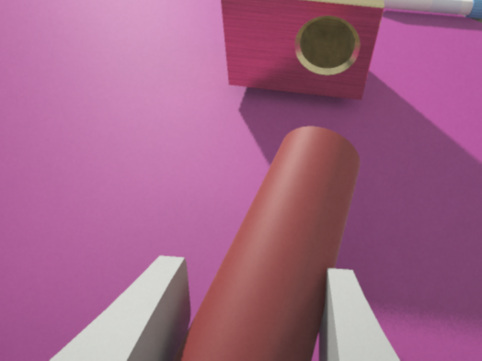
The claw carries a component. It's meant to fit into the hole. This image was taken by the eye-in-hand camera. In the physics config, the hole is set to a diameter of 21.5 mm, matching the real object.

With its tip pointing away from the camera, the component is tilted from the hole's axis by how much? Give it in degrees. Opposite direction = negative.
0

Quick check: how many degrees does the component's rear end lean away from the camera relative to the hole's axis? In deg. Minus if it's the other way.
0

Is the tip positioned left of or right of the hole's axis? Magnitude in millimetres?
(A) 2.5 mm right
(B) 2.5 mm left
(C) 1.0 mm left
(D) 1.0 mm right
D

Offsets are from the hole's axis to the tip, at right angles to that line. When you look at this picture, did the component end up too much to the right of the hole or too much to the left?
right

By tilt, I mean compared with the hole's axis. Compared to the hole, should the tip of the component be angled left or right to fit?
Left.

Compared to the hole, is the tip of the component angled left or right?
Right.

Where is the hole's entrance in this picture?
(327, 47)

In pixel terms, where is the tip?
(321, 154)

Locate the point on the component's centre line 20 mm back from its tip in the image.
(298, 215)

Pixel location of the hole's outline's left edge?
(299, 45)

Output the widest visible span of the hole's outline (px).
56

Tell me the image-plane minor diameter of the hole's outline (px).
50

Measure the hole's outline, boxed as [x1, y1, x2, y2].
[299, 20, 355, 70]

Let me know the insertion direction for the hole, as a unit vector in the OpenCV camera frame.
[0.12, -0.70, 0.71]

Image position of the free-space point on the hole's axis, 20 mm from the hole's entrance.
(324, 76)

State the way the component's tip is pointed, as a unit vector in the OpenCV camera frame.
[0.31, -0.66, 0.68]

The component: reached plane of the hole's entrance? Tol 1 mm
no

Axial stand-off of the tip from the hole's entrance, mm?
57.6 mm

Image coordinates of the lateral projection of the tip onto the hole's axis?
(317, 155)

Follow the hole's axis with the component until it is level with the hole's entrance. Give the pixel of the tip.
(329, 45)

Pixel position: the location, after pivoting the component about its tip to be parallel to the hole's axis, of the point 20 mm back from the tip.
(315, 218)
